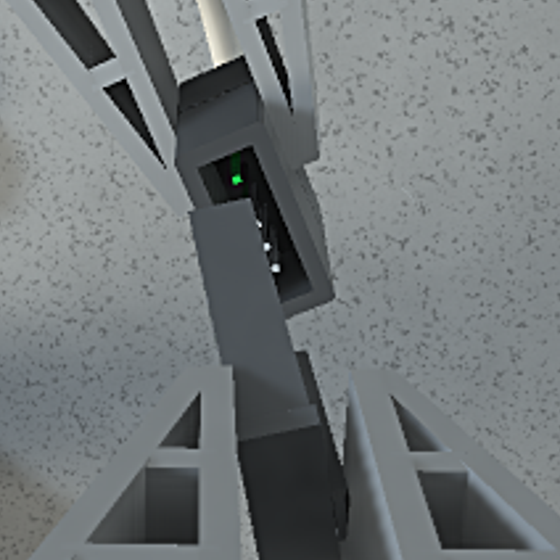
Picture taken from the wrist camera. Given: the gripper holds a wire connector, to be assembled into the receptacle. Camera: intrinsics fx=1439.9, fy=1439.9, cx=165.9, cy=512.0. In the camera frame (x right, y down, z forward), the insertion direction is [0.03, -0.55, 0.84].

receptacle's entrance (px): (256, 230)
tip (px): (233, 284)
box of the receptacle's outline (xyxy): [196, 144, 313, 311]
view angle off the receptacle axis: 22°
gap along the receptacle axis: 22 mm
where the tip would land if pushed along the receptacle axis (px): (230, 186)

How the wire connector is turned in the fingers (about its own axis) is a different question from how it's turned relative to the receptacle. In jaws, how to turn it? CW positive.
+11°

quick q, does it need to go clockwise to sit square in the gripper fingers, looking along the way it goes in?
yes

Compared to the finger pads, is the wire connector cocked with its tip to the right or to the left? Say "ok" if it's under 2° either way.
left

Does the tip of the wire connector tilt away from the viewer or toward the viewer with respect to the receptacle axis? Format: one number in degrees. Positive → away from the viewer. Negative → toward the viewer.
-9

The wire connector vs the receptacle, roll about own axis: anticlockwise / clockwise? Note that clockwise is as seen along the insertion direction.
clockwise

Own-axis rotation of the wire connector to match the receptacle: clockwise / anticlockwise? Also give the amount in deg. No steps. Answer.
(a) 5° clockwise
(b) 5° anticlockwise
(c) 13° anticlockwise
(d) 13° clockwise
c

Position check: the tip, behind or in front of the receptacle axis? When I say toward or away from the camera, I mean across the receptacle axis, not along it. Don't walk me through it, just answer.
in front

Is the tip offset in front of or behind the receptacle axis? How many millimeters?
5 mm in front

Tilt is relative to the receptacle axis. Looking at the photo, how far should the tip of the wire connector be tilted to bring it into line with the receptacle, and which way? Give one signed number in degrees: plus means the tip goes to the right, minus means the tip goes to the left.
7°

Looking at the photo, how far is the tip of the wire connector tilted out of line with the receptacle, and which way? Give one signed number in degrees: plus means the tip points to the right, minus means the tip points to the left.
-7°

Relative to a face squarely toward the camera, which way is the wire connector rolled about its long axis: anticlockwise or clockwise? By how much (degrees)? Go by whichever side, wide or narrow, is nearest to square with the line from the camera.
3° clockwise
